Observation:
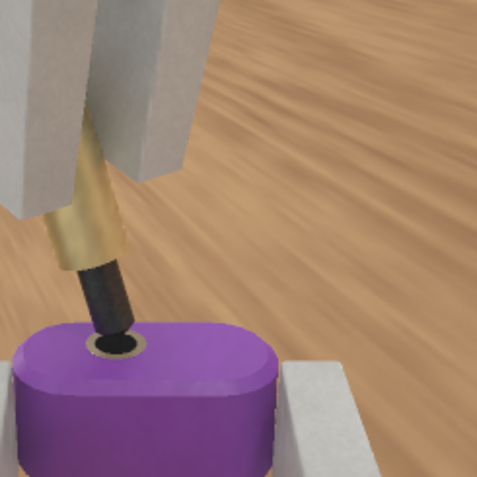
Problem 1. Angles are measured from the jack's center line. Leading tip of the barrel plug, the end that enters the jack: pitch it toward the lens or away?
Away
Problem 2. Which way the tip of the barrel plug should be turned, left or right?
It should be turned to the left.
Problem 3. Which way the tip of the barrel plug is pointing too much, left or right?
It points too much to the right.
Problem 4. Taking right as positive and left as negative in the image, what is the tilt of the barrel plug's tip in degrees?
15°
